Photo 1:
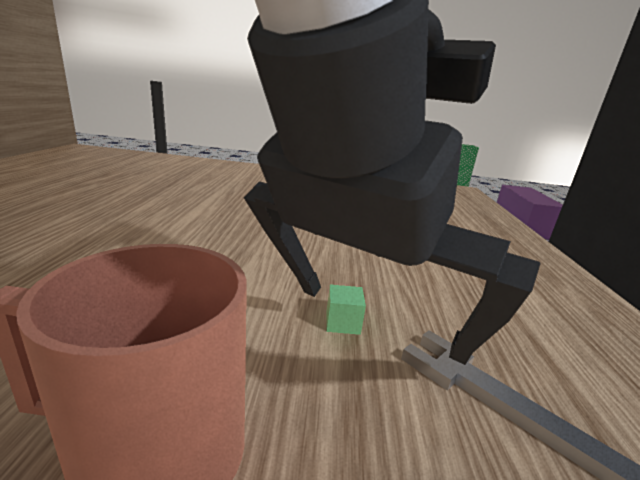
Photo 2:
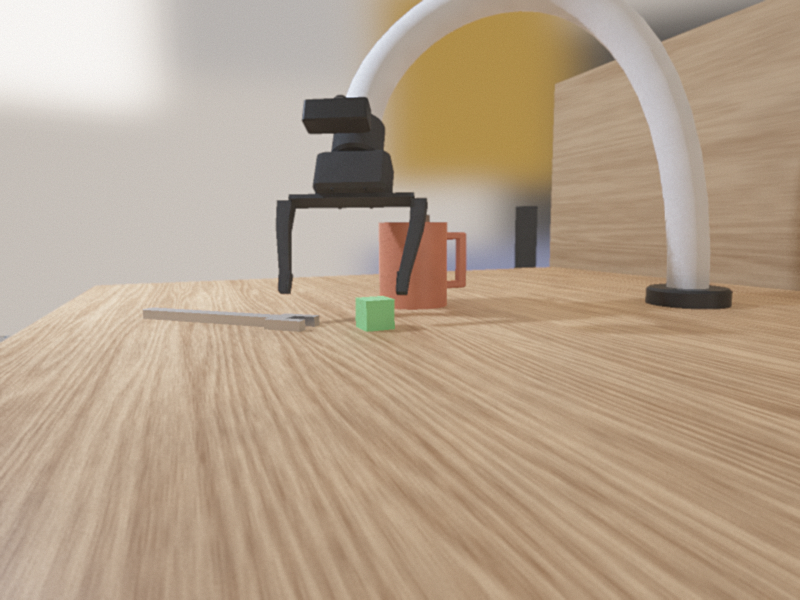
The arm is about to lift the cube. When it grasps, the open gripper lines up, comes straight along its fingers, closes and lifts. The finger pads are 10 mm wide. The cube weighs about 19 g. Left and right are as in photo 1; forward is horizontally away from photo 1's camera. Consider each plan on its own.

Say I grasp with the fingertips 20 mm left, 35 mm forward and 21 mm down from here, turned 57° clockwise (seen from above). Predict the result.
It's held firmly, and lifts cleanly.

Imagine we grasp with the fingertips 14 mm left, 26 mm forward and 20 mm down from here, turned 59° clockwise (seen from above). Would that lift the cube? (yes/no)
yes

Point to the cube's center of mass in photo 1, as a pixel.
(344, 308)

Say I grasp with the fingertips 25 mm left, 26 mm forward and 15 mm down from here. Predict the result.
It slips out as the fingers close.

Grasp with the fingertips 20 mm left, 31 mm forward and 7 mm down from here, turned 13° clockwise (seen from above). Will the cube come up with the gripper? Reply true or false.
true

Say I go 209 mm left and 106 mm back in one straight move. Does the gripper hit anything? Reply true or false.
true

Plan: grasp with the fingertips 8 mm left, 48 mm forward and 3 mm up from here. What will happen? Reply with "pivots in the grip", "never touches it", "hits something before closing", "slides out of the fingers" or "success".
never touches it

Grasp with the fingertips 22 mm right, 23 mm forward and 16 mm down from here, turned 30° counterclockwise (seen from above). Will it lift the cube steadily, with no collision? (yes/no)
no

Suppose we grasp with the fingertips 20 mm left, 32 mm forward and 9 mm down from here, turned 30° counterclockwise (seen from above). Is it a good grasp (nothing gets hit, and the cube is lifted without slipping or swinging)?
Yes

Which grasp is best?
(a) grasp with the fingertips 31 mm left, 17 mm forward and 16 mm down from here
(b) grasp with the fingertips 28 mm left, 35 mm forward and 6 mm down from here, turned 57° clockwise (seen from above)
(b)
